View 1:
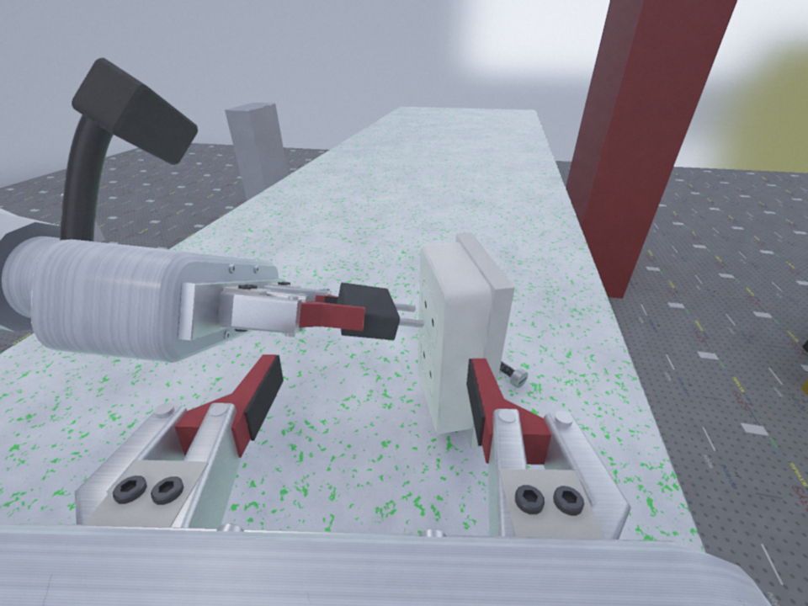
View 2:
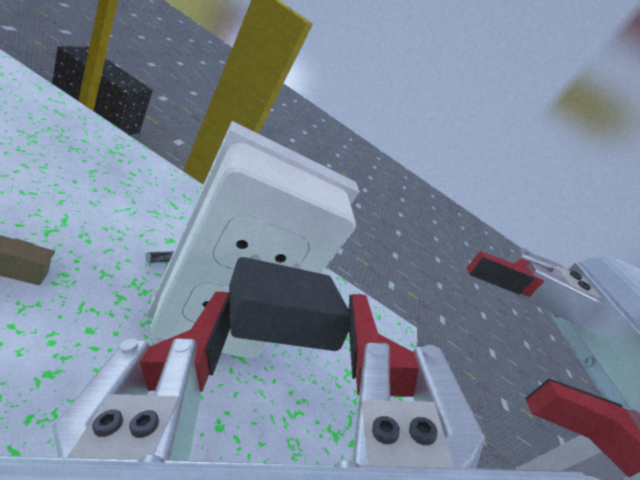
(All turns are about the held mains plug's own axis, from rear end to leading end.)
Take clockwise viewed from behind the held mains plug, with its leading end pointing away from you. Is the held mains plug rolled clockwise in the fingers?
yes
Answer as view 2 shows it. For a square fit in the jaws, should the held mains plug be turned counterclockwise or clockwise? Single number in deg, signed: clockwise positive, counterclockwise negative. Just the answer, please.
-20
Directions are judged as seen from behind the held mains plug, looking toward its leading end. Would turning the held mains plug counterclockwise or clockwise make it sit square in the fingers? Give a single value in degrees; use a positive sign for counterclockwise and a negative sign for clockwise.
20
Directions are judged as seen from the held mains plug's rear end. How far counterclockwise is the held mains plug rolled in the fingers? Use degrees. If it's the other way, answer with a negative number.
-20
